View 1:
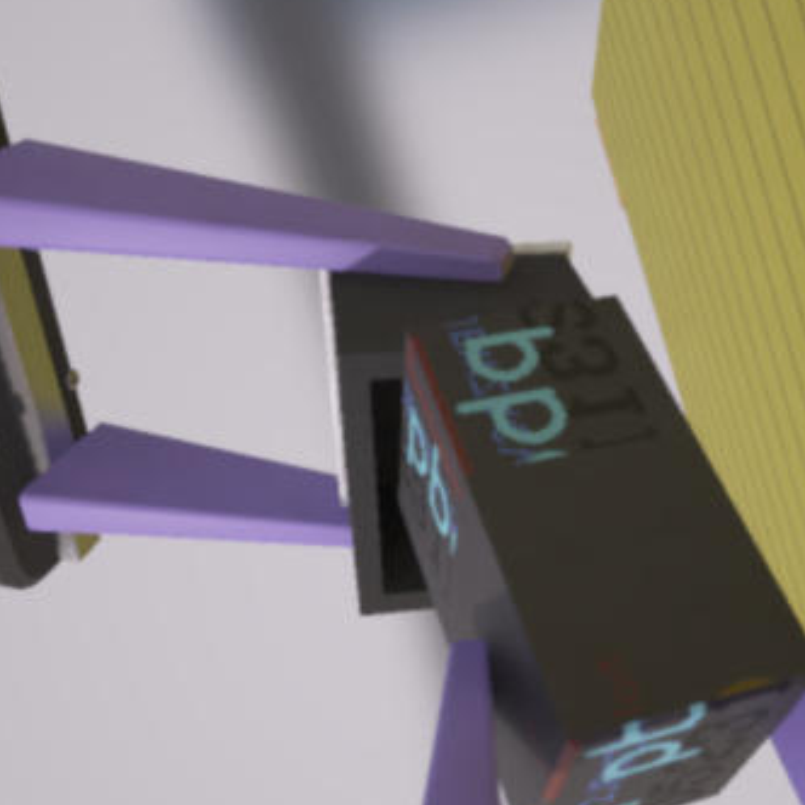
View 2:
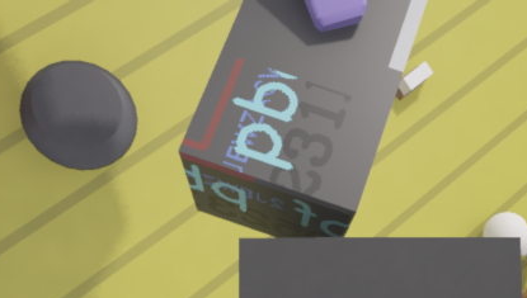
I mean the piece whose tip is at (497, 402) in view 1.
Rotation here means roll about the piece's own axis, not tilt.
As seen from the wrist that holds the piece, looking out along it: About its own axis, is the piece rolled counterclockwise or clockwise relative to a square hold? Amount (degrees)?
clockwise, 6 degrees
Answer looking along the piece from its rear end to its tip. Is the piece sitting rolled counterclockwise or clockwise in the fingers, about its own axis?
clockwise
